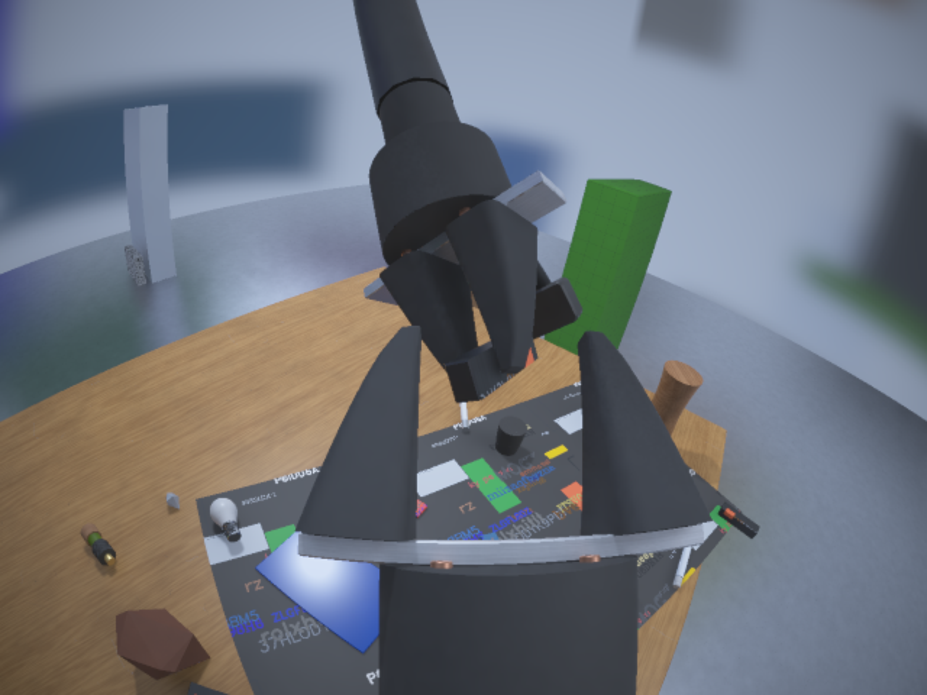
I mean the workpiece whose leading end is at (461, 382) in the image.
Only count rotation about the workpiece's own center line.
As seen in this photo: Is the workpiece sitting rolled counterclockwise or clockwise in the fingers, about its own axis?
clockwise

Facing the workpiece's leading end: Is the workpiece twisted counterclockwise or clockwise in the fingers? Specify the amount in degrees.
clockwise, 12°

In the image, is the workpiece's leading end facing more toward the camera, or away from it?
toward
